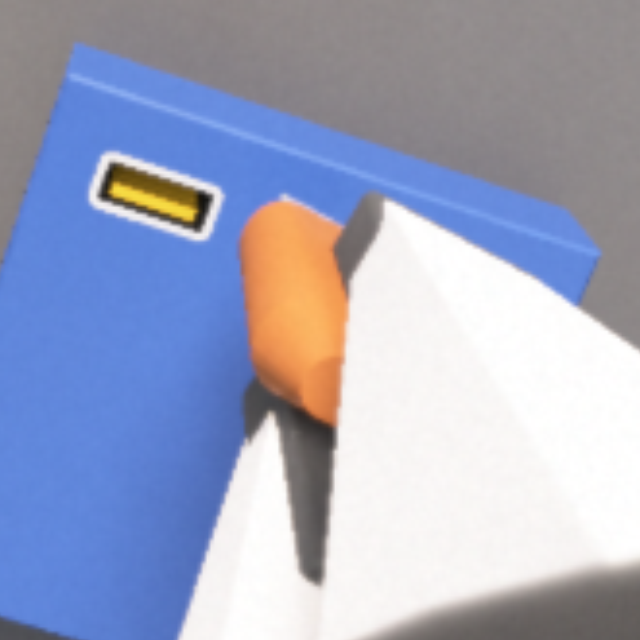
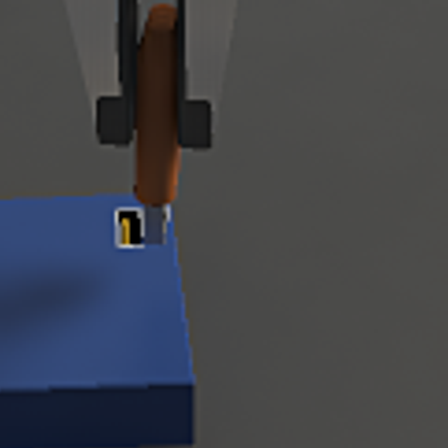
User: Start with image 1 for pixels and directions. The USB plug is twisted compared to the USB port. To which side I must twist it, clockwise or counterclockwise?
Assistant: Counterclockwise

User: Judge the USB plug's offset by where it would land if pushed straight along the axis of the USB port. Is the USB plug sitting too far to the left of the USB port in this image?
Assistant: No

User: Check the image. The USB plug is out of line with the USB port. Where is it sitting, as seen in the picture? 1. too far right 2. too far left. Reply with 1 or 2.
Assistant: 1

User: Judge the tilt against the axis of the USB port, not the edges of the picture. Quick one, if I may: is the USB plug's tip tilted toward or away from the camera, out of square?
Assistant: Away

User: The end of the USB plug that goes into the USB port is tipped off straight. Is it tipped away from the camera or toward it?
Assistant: away

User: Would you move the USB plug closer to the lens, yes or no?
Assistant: Yes

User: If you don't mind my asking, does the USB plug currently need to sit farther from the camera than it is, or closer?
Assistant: closer

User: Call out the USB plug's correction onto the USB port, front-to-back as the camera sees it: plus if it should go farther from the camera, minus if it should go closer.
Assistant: -3 mm
